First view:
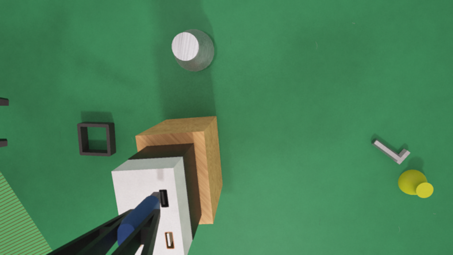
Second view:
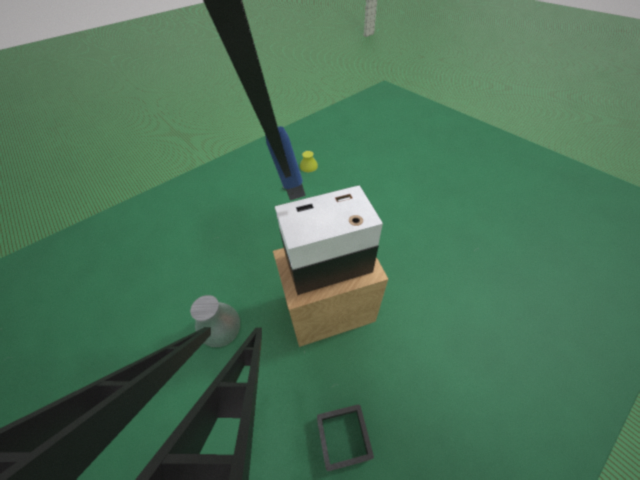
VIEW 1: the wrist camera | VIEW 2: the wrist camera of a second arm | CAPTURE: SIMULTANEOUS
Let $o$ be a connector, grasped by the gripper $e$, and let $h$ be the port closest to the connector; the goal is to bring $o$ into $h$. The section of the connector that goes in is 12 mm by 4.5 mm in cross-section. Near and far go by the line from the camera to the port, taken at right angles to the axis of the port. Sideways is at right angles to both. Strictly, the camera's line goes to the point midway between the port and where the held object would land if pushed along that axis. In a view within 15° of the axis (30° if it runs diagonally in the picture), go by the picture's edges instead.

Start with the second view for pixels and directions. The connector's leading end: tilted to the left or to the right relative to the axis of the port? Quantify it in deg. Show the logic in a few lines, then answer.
Leading end at [297, 196]
10 mm back along its center line: [293, 186]
If it were straight, that would be at [296, 186]
The difference has a component of 2.4 px to the left
At about 1.43 px/mm, that's 2.4 / 1.43 = 1.7 mm
Its back end leans asin(1.7 / 10) = 10° that way, so its leading end points to the right
Answer: Right, 10°
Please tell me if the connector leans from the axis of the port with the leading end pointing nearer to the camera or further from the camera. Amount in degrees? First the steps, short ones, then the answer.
Leading end at [297, 196]
10 mm back along its center line: [293, 186]
If it were straight, that would be at [296, 186]
The difference has a component of 0.6 px further from the camera
At about 0.95 px/mm, that's 0.6 / 0.95 = 0.6 mm
Its back end leans asin(0.6 / 10) = 3° that way, so its leading end points nearer to the camera
Answer: Nearer, 3°
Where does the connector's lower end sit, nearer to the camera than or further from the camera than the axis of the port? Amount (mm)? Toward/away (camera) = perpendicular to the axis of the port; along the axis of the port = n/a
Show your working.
The second view: leading end at [297, 196], port at [304, 207]
The first view: leading end at [156, 201], port at [163, 198]
Let g be the gap along the axis, d the offset away from the second view's camera, and s the offset to the right in the second view
s ≈ -4.4 mm
In the second view it looks 8.5 mm out along the axis: 0.7 g + 0.71 d + 0.01 s = 8.5
In the first view it looks 3.6 mm out along the axis: 0.51 g - 0.41 d + 0.75 s = 3.6
Solving: g = 12.9 mm, d = -0.7 mm
Answer: Nearer, 0.7 mm
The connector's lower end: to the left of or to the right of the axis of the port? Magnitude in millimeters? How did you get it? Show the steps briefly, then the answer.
Leading end at [297, 196], port at [304, 207]
Gap along the axis ≈ 12.9 mm
Pushed straight in, it lands at [299, 209]
Its miss has a component of 5.7 px to the left
Scale that way ≈ 1.31 px/mm
Offset = 5.7 / 1.31 = 4.4 mm
Answer: Left, 4.4 mm
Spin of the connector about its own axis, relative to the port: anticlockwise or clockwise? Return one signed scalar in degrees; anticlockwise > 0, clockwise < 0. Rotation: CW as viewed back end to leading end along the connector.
-5
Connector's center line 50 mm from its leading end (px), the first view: [127, 234]
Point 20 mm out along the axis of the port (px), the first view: [153, 213]
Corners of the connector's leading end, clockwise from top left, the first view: [153, 191], [160, 191], [160, 210], [153, 210]
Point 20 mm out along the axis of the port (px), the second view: [302, 187]
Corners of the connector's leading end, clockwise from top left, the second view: [289, 197], [304, 192], [306, 196], [290, 201]
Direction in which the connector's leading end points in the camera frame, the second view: [0.21, 0.64, 0.74]
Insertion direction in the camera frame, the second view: [0.03, 0.62, 0.79]
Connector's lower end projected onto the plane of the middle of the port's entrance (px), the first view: [163, 192]
